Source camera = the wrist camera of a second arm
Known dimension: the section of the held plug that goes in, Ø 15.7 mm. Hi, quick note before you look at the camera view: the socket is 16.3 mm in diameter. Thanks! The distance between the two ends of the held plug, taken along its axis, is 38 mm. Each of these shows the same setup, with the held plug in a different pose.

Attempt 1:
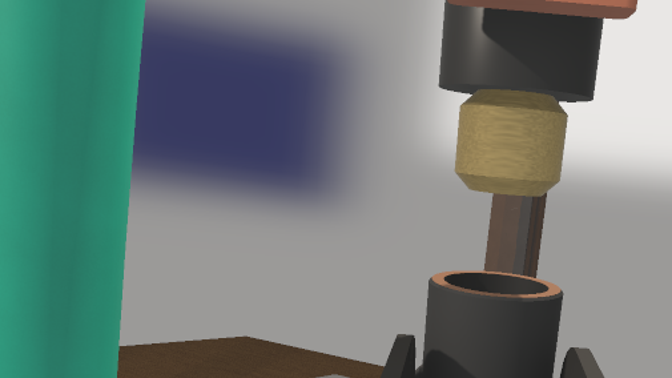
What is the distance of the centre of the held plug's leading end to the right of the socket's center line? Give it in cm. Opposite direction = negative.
0.0
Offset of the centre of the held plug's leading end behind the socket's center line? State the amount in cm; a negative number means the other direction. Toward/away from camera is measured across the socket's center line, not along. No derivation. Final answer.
0.0
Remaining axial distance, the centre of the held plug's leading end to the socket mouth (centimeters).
1.4 cm

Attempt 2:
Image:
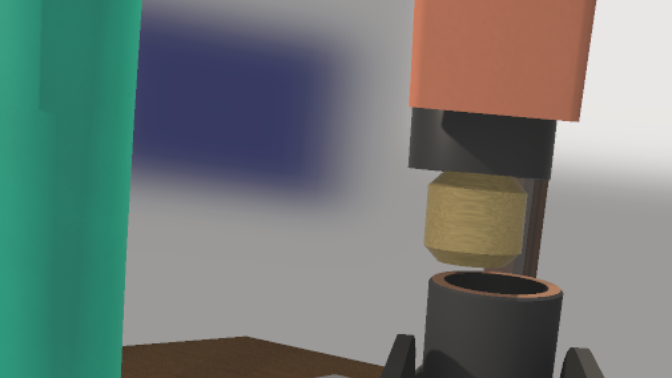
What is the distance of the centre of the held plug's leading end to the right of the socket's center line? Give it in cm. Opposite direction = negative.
-0.4
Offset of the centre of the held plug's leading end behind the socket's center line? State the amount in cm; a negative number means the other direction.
0.5
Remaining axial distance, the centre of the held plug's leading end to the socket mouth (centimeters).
0.2 cm

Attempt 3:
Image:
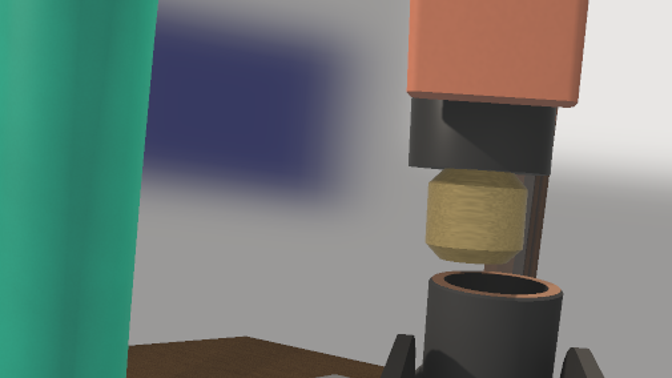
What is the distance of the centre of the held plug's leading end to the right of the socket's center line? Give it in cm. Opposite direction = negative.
-0.4
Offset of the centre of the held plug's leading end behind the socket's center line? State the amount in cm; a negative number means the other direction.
0.5
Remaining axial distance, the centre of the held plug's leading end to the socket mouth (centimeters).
0.2 cm

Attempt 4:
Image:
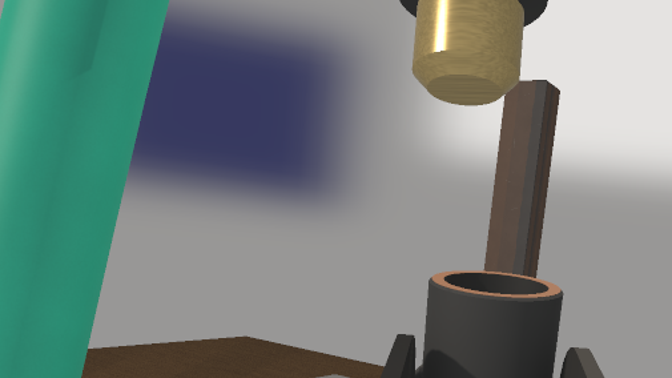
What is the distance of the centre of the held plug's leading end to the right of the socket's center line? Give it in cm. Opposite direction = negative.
-0.7
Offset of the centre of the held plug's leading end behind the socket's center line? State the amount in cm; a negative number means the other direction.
0.1
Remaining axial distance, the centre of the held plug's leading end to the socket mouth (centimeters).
2.8 cm

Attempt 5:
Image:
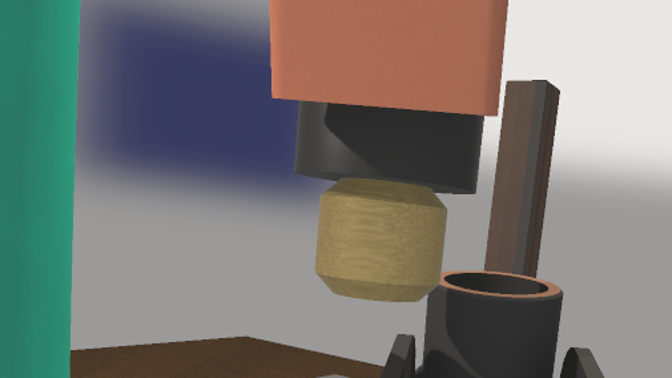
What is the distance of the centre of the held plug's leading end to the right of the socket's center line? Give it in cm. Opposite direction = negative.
-1.6
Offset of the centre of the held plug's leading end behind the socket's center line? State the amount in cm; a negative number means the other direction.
-2.0
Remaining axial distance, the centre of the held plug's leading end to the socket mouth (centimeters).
0.1 cm

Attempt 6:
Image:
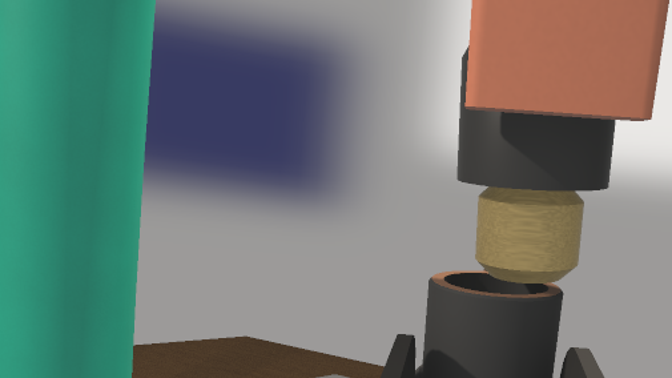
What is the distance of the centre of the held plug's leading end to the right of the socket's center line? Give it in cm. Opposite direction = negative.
0.4
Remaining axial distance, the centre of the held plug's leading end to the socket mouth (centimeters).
0.2 cm

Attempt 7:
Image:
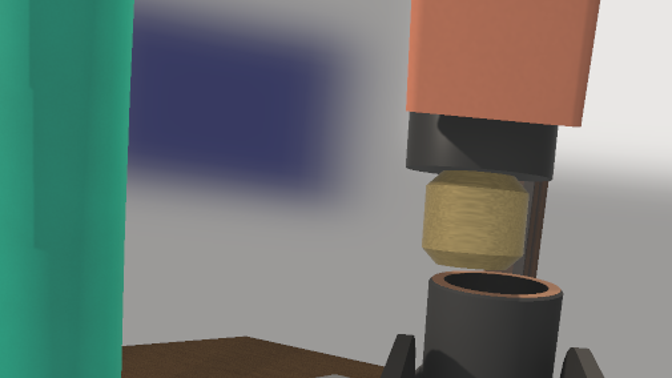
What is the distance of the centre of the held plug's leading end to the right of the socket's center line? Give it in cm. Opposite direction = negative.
-0.4
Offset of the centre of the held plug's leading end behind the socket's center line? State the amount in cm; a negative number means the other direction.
0.0
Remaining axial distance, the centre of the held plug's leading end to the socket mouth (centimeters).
0.2 cm

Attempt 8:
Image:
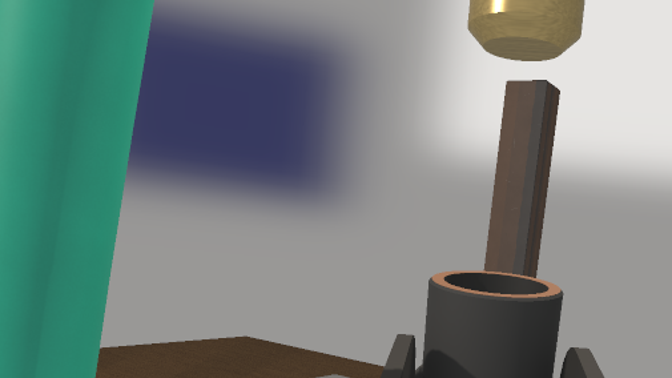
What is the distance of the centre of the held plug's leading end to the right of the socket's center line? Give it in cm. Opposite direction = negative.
0.0
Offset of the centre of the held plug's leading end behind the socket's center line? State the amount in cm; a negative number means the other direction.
-0.3
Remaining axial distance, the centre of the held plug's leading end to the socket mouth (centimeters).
3.4 cm
